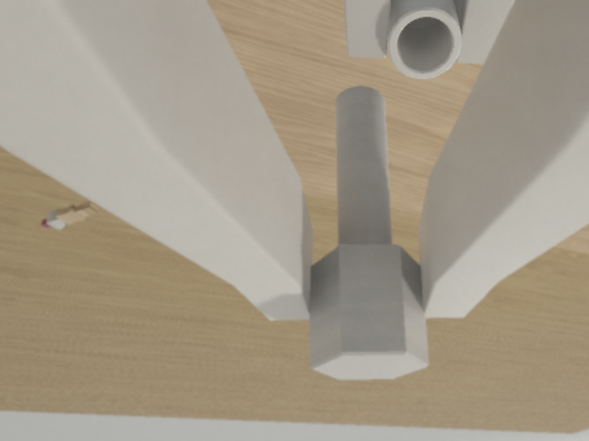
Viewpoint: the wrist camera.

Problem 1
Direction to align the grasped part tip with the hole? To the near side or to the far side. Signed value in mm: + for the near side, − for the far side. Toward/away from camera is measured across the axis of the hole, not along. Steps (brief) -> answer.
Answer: Tip at (359, 98), hole at (424, 45)
Gap along the axis ≈ 3.5 mm
Pushed straight in, it lands at (359, 89)
Its miss has a component of 37.4 px to the far side
Scale that way ≈ 4.17 px/mm
Offset = 37.4 / 4.17 = 9.0 mm
=> +9.0

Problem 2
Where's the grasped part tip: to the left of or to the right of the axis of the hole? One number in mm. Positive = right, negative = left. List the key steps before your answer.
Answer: Tip at (359, 98), hole at (424, 45)
Gap along the axis ≈ 3.5 mm
Pushed straight in, it lands at (359, 89)
Its miss has a component of 68.0 px left
Scale that way ≈ 4.45 px/mm
Offset = 68.0 / 4.45 = 15.3 mm
=> -15.3

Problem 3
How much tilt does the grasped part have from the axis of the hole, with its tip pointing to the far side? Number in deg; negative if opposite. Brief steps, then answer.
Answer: Tip at (359, 98)
50 mm back along its center line: (367, 303)
If it were straight, that would be at (361, 259)
The difference has a component of 54.0 px to the far side
At about 3.48 px/mm, that's 54.0 / 3.48 = 15.5 mm
Its tail end leans asin(15.5 / 50) = 18° that way, so its tip points to the near side
=> -18

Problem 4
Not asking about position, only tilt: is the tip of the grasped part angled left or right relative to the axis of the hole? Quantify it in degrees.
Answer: Right, 1°
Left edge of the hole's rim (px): (396, 48)
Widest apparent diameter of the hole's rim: 57 px
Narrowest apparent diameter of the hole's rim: 52 px
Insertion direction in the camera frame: [-0.02, -0.79, 0.61]
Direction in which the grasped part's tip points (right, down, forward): [-0.04, -0.94, 0.33]
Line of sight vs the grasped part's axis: 50°
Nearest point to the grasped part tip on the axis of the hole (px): (426, 54)
